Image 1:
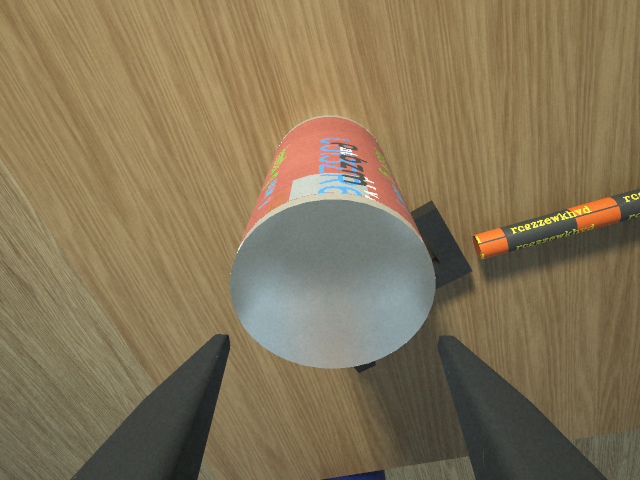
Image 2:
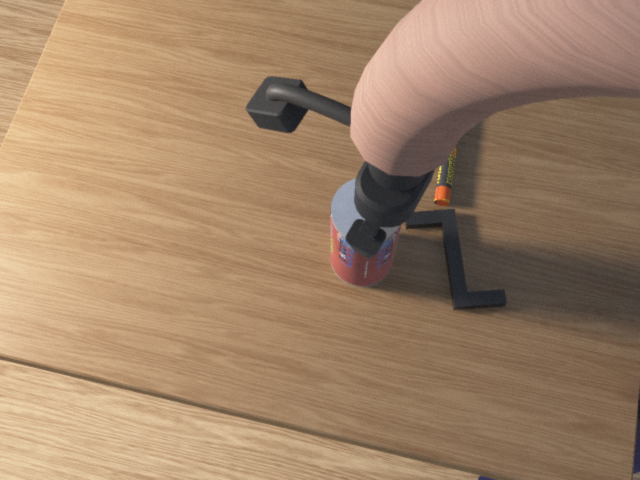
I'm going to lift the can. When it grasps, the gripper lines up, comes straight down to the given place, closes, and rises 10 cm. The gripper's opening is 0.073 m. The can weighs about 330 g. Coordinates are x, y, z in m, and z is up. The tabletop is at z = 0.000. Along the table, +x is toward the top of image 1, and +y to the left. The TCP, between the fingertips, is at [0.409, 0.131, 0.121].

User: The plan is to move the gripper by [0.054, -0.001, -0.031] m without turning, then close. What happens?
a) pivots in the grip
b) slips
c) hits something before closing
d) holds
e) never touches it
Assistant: b
